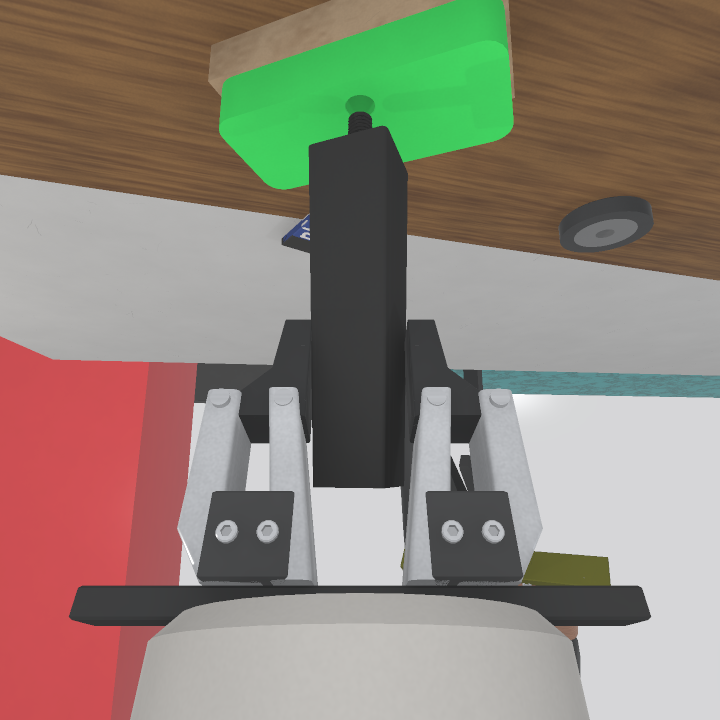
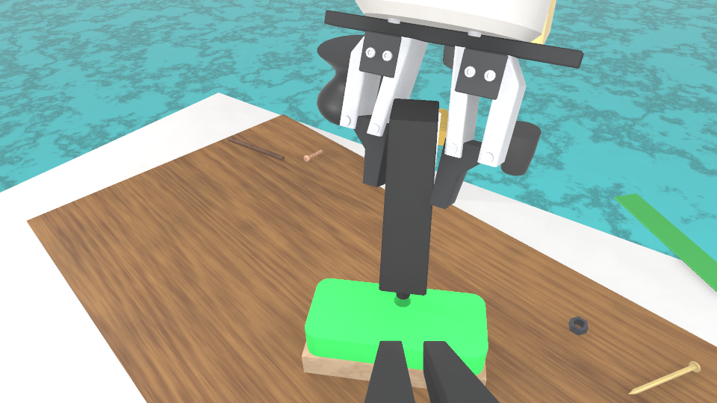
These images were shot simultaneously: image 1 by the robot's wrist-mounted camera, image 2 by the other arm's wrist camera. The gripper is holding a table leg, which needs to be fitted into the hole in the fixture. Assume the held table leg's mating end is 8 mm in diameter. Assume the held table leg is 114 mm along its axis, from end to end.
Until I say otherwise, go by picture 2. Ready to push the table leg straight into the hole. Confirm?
Yes. It's lined up and straight, so slide it straight in.
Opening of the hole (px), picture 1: (360, 107)
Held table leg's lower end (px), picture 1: (360, 119)
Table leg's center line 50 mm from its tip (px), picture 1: (360, 263)
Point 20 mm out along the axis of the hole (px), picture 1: (360, 160)
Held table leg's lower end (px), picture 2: (402, 294)
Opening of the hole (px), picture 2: (402, 300)
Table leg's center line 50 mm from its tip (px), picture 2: (407, 227)
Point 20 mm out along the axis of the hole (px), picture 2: (404, 275)
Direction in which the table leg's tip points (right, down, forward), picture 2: [0.01, 0.79, 0.62]
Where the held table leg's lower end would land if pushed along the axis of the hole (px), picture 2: (402, 300)
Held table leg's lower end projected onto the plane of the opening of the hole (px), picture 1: (360, 107)
